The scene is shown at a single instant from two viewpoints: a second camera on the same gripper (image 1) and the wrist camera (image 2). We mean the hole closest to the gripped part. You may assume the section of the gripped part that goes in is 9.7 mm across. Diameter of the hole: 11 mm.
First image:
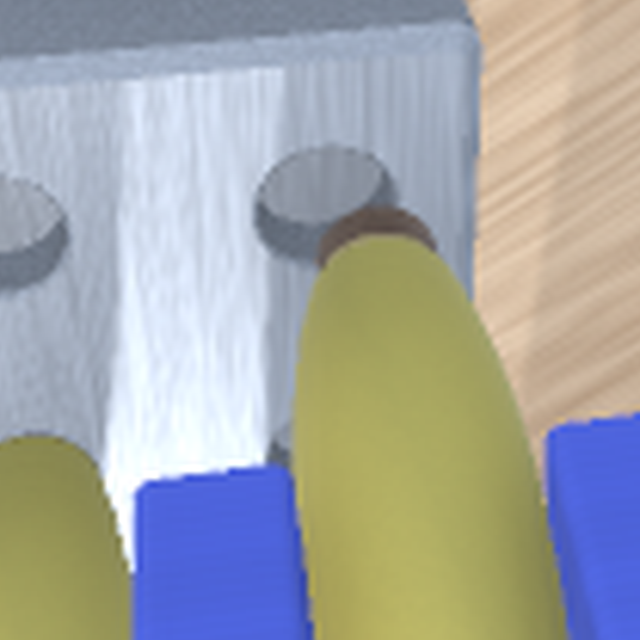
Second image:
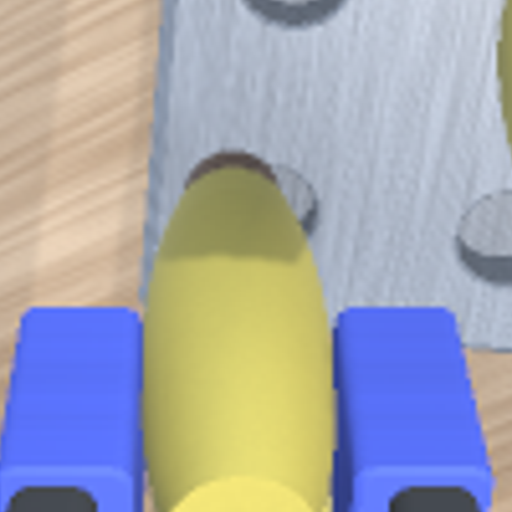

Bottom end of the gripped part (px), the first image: (375, 254)
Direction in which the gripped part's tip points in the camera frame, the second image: [0.00, -0.61, 0.79]
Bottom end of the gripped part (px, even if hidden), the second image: (231, 191)
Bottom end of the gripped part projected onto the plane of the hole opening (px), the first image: (372, 239)
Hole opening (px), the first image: (326, 209)
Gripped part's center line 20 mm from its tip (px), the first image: (403, 417)
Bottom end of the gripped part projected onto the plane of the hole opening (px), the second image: (232, 182)
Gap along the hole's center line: 2.1 mm
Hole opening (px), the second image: (263, 214)
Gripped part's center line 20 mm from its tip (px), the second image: (234, 295)

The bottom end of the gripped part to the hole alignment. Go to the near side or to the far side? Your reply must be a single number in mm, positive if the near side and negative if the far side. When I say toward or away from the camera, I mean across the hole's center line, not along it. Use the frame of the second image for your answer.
-3.4

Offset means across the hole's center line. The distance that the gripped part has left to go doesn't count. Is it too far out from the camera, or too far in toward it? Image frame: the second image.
Too far in toward the camera, 3.4 mm.

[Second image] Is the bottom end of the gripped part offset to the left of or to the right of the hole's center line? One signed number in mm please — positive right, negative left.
-3.4

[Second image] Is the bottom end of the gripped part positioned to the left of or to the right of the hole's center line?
Left
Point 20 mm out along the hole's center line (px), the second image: (259, 315)

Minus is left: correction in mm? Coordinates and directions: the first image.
-2.9 mm
